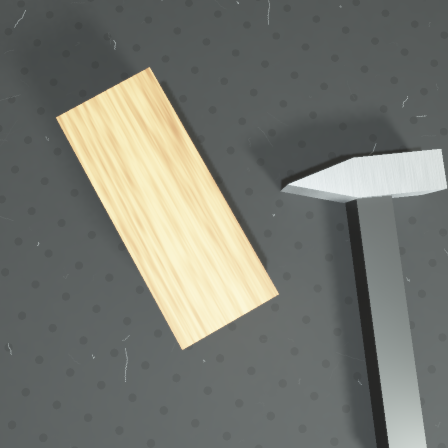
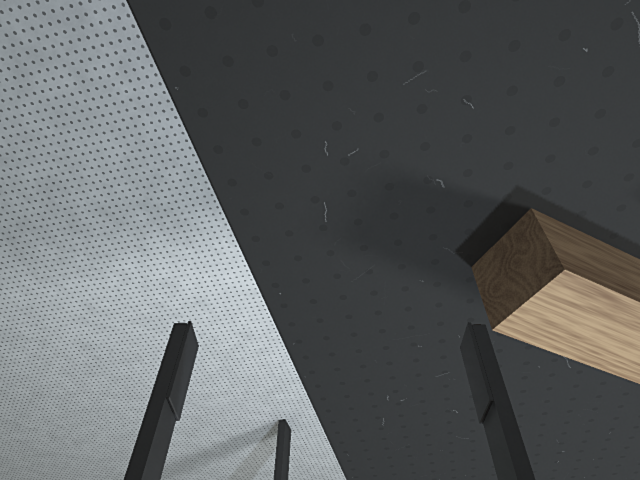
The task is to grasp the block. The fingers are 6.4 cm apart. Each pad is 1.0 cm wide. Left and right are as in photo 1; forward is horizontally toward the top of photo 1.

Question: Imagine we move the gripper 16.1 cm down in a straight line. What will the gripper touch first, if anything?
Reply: Nothing
